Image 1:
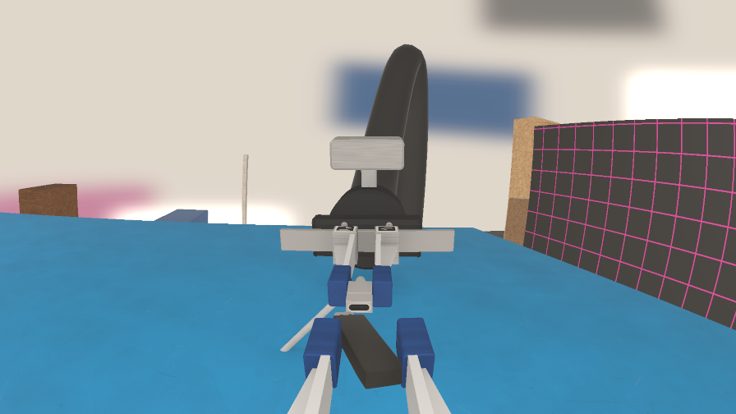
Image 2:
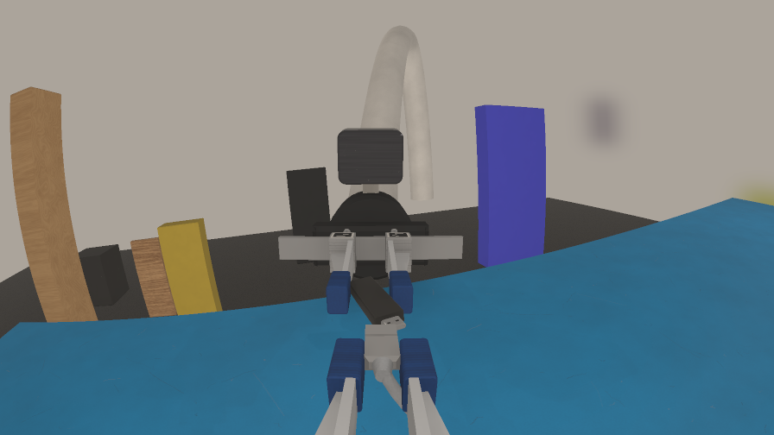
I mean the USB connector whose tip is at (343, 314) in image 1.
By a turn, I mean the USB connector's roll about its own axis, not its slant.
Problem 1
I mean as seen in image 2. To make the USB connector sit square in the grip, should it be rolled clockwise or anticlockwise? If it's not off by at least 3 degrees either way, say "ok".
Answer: clockwise
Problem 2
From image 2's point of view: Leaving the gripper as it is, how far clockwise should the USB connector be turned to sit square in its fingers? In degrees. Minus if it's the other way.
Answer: 6
